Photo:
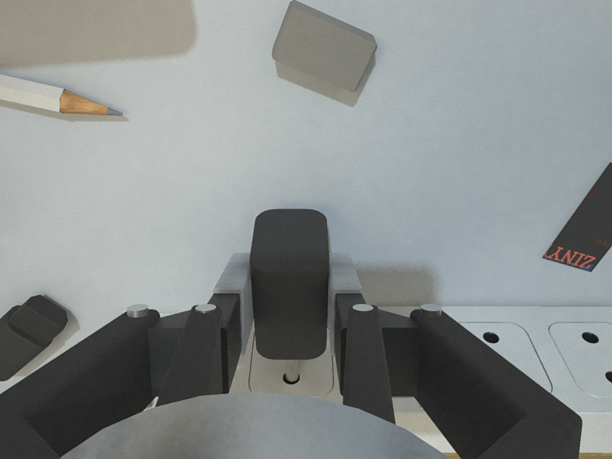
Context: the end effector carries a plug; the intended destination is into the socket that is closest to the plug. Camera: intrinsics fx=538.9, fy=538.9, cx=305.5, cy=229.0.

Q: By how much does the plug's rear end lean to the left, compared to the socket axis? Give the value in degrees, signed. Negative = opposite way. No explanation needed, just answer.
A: 0.1
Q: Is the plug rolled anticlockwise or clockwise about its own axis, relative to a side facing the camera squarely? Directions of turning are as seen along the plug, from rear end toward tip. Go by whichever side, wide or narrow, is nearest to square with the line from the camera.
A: clockwise
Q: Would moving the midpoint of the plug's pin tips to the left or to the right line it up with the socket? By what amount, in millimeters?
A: 0.2 mm left
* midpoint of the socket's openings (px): (291,356)
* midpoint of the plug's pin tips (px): (292,356)
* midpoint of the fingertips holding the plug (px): (291,280)
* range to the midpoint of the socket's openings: 19.7 cm
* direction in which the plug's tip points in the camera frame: [0.00, 0.83, 0.56]
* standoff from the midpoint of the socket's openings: 0.2 mm
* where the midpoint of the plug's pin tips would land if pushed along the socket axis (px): (292,356)
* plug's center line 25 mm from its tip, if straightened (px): (291,303)
